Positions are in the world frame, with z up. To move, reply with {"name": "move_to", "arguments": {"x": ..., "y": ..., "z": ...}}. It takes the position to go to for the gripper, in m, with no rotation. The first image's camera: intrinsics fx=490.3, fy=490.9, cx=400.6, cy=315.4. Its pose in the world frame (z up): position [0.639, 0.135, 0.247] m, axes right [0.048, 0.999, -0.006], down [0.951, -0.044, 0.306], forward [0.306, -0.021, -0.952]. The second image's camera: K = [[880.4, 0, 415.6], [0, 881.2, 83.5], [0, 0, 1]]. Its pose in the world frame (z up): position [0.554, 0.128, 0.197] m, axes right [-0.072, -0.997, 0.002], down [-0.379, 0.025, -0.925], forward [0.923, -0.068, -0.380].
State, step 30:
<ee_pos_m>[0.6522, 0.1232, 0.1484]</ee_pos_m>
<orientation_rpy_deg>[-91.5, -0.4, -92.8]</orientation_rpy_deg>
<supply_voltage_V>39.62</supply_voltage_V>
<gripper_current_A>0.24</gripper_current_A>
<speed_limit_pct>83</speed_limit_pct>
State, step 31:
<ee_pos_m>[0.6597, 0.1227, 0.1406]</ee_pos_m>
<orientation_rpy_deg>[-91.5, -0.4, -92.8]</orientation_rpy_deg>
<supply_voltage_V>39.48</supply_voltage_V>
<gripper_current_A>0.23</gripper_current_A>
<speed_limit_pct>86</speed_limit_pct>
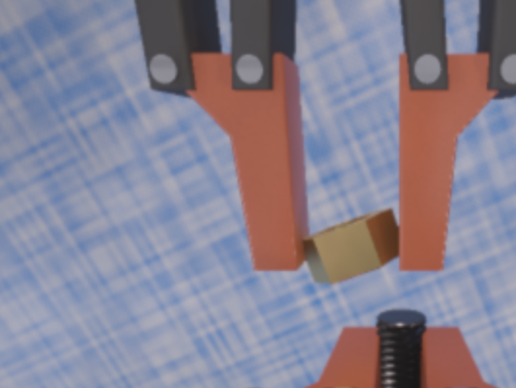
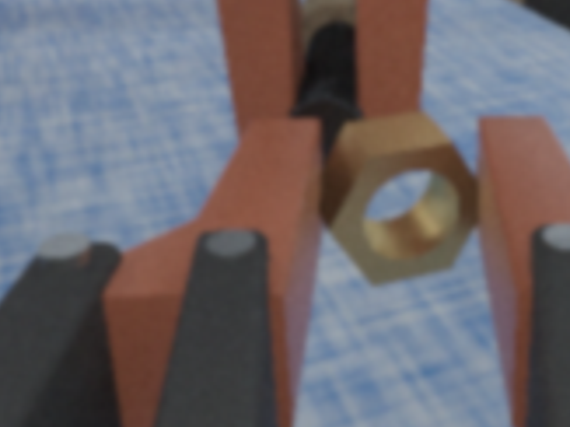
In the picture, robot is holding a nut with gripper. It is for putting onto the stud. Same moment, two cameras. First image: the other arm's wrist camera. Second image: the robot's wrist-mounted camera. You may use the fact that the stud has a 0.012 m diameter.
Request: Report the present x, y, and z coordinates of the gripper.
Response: [0.6597, 0.1227, 0.1406]

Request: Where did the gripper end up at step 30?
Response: [0.6522, 0.1232, 0.1484]
